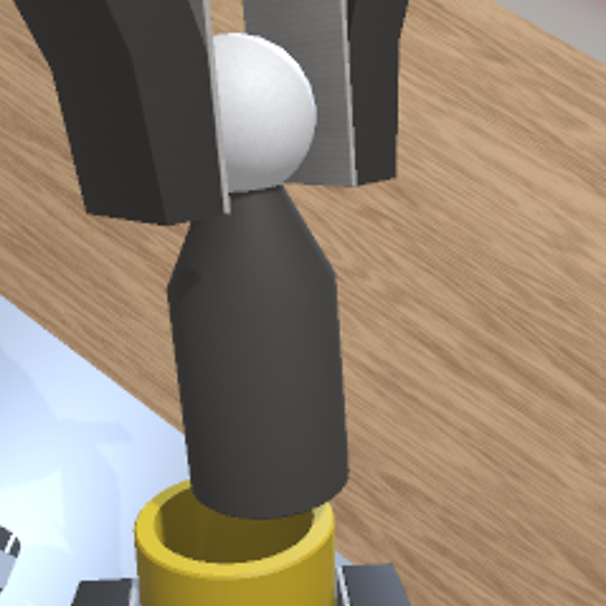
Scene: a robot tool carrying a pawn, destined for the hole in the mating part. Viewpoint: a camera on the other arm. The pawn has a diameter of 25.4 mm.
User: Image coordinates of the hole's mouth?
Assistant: (233, 516)
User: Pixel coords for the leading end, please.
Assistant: (270, 478)
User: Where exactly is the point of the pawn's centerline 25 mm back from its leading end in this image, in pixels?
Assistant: (256, 330)
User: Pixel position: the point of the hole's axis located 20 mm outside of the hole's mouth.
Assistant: (227, 402)
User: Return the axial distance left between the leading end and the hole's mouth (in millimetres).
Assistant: 6.8
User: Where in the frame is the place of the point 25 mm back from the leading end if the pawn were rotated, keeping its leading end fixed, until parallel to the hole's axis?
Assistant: (264, 329)
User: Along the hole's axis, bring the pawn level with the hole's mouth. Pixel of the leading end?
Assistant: (271, 516)
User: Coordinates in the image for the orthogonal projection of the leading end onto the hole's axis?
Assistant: (232, 478)
